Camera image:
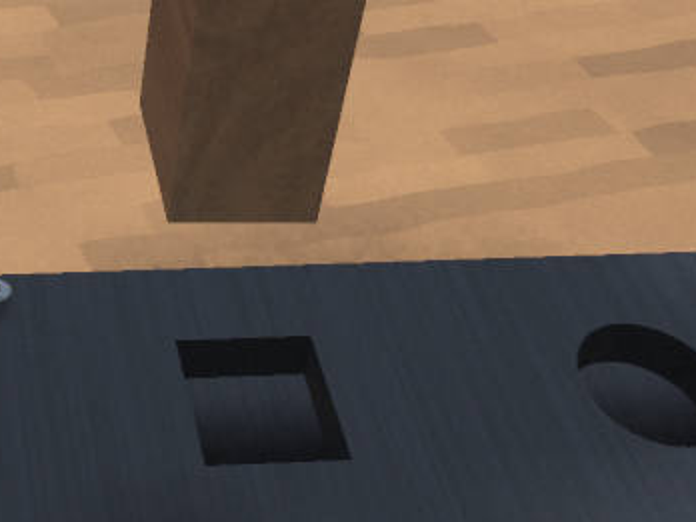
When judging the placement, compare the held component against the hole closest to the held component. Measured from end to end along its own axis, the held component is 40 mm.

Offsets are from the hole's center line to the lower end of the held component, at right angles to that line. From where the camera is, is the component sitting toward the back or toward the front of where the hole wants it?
front
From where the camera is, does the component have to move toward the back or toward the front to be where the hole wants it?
back
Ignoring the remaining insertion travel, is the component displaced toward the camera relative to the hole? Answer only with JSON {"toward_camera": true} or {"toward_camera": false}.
{"toward_camera": true}
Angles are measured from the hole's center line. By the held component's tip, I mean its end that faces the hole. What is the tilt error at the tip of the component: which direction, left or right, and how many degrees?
Left, 2°
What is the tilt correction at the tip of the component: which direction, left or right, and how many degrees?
Right, 2°
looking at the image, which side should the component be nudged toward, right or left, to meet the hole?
right
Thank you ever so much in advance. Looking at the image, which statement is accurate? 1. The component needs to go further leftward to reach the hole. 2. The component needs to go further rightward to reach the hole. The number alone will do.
2
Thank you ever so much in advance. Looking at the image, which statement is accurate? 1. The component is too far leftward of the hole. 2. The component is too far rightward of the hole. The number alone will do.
1
